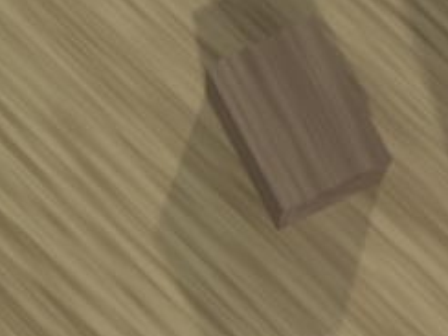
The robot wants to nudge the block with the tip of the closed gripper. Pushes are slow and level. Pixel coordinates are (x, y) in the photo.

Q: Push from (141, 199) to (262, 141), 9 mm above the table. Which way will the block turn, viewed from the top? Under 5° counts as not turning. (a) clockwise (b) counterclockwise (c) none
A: c

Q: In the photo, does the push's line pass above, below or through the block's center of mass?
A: Through it

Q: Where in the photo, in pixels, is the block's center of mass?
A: (295, 125)

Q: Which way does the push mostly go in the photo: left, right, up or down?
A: right
